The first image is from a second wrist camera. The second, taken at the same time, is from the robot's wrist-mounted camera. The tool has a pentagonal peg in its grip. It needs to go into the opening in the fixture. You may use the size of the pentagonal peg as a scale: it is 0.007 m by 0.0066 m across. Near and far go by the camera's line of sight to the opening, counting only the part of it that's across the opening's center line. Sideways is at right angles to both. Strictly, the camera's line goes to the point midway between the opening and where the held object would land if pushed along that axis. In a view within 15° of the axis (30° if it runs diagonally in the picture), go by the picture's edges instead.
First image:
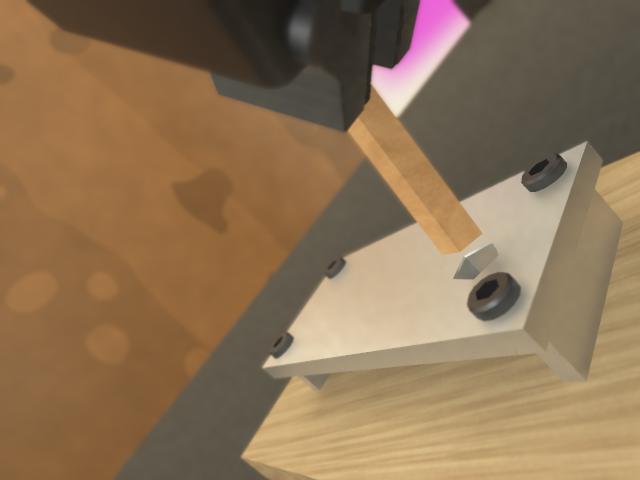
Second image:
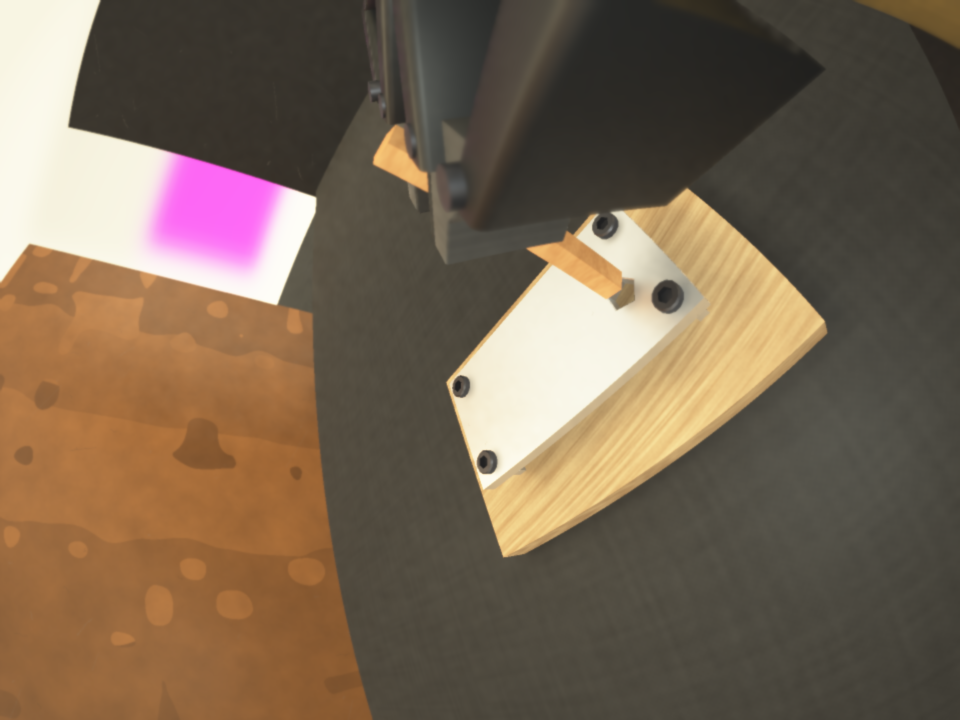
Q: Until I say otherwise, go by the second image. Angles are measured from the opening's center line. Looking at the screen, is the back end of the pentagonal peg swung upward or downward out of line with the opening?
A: upward
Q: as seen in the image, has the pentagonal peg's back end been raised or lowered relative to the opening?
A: it's been raised.
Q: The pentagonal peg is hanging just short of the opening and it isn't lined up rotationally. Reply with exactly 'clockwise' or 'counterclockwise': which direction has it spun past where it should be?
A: counterclockwise
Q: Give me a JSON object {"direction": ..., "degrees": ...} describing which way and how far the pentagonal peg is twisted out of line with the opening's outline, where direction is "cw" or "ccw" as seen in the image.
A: {"direction": "ccw", "degrees": 3}
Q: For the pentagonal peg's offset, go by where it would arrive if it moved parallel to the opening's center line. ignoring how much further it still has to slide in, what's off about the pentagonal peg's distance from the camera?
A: it's too far
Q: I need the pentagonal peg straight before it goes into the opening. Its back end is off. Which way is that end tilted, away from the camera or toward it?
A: Away from the camera.
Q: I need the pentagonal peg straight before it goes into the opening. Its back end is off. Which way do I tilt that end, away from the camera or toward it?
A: Toward the camera.
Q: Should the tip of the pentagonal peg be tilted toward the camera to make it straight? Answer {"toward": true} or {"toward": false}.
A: {"toward": false}
